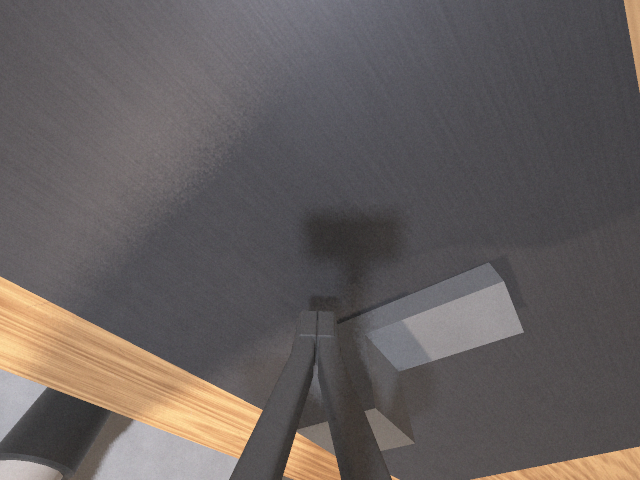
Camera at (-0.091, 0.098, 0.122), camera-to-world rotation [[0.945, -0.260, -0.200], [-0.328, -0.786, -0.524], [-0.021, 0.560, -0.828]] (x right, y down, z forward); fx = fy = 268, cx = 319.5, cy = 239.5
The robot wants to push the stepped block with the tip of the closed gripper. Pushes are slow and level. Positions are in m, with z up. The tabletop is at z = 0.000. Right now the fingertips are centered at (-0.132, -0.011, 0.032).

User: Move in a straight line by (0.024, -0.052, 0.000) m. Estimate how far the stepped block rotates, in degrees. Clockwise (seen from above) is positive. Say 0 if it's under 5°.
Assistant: 23

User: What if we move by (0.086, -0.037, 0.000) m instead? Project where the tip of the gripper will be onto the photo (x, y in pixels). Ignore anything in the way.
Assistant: (492, 337)

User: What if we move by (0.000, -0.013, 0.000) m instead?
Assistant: (324, 340)

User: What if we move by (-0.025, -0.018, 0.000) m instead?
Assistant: (286, 354)

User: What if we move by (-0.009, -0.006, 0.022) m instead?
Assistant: (302, 376)

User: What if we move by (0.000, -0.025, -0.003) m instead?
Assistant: (331, 349)

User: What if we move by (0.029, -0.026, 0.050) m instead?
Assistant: (403, 455)

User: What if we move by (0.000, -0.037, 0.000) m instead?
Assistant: (337, 365)
